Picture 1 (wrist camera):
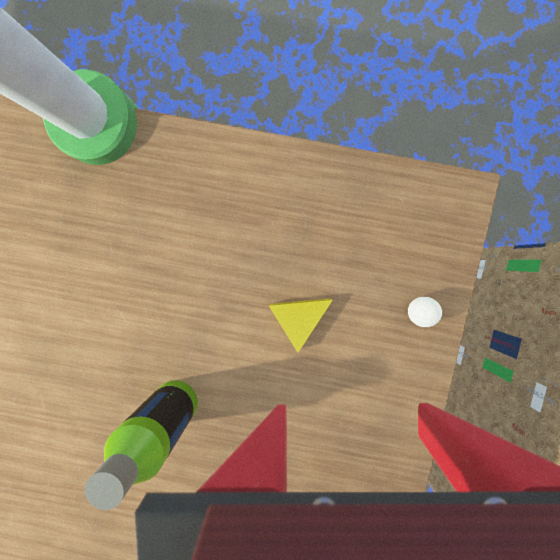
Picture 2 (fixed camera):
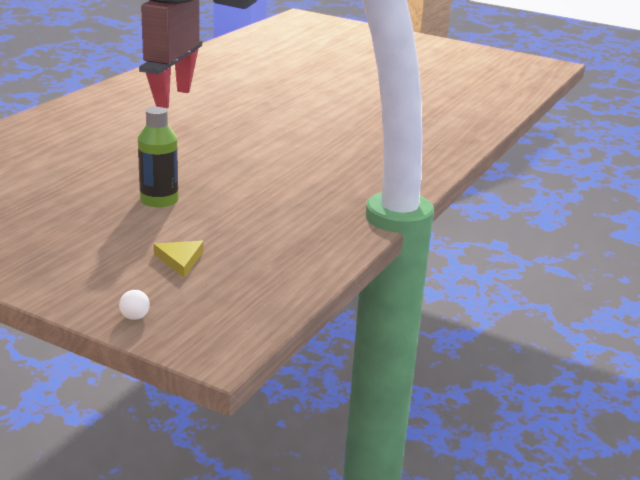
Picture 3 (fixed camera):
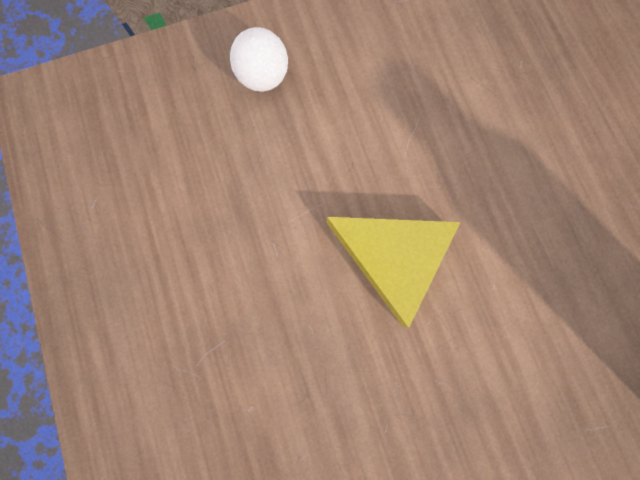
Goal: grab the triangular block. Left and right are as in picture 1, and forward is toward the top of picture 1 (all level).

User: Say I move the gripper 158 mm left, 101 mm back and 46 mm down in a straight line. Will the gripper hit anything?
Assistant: No.
